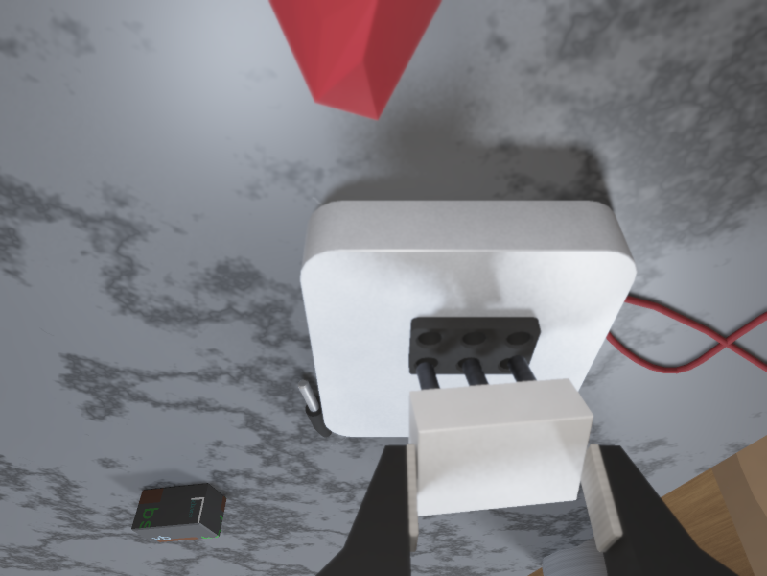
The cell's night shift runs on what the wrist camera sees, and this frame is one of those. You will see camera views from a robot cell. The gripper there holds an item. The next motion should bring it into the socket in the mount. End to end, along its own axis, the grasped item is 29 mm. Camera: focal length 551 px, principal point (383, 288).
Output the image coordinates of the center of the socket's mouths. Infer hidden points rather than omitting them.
(471, 353)

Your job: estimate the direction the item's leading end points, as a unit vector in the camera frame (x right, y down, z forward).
[-0.10, -0.46, 0.88]

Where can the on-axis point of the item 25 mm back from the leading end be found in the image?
(497, 454)

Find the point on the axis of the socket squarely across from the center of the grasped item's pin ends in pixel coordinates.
(476, 387)

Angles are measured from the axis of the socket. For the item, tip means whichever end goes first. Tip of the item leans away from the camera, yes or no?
Yes

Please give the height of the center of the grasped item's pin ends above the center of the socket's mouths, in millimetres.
11 mm

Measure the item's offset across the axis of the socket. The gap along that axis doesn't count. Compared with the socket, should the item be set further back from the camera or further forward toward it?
Further back

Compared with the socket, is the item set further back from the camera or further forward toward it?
Further forward

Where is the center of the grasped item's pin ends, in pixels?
(469, 384)

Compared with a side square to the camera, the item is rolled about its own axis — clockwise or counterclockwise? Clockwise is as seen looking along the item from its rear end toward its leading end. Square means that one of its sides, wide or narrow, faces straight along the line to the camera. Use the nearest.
clockwise

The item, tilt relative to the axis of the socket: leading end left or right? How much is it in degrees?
left, 10°

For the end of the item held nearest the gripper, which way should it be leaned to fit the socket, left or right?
left

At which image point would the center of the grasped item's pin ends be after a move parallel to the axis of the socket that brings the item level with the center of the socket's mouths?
(465, 350)

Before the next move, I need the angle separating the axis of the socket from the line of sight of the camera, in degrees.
56°
